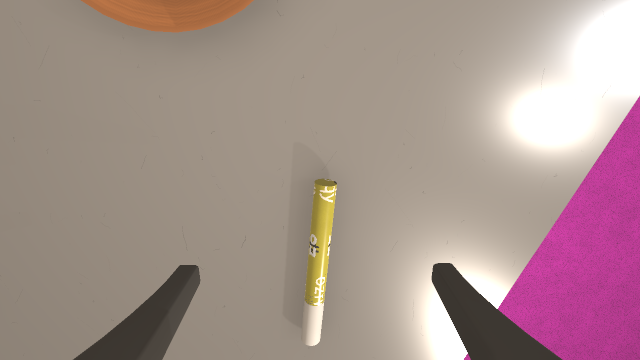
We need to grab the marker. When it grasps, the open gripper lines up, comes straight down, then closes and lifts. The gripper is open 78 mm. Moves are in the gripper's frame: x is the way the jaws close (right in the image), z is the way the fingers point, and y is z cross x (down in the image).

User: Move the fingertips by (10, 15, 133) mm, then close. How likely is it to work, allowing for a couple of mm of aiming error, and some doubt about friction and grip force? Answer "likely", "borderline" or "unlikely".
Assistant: likely
